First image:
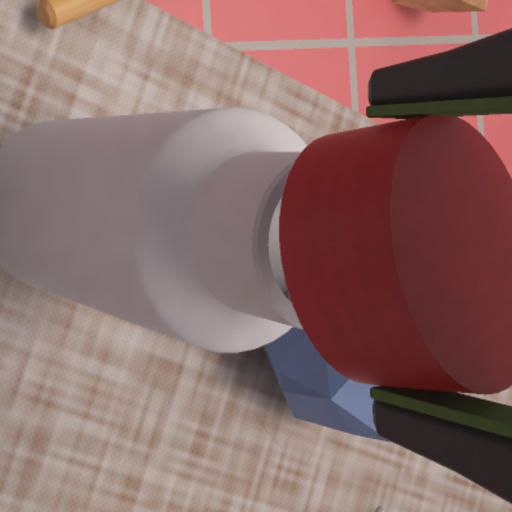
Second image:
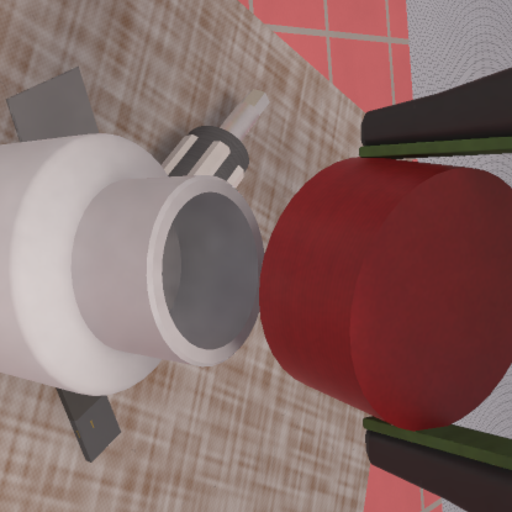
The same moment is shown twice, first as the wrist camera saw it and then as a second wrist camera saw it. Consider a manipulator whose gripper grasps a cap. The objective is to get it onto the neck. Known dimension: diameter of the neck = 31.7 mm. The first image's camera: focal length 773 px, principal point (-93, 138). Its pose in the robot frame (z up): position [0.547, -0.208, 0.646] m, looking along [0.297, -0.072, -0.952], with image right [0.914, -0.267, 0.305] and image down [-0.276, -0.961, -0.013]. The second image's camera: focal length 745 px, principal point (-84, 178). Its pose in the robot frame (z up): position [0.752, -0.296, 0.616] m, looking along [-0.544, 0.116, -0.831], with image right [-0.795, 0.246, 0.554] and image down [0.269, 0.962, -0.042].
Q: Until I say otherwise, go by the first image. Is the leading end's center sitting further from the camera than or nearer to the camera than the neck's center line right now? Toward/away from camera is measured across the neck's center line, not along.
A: nearer
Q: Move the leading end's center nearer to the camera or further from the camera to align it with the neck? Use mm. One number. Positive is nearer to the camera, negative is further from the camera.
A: -11
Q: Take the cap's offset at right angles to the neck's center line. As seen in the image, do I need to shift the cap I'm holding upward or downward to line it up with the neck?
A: upward
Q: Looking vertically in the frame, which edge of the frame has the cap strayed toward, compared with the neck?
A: The bottom edge
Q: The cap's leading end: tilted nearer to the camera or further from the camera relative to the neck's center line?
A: nearer
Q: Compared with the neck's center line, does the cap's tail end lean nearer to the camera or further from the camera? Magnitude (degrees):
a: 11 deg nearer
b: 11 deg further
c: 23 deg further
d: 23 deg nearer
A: b
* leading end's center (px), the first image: (356, 255)
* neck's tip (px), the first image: (328, 242)
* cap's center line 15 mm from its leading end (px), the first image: (467, 249)
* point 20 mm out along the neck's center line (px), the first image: (438, 257)
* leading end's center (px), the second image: (349, 274)
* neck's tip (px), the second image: (212, 270)
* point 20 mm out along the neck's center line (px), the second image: (336, 278)
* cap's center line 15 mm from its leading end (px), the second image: (446, 301)
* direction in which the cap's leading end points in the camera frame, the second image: [-0.36, -0.13, 0.93]
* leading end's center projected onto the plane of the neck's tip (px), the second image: (253, 268)
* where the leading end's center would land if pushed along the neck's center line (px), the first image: (275, 242)
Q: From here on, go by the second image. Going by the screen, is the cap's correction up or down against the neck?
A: The correction is down on the screen.
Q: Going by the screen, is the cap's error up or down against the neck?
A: The error is up on the screen.
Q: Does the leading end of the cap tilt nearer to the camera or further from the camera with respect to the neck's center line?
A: further
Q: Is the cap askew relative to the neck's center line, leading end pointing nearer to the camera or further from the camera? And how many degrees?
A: further, 12 deg
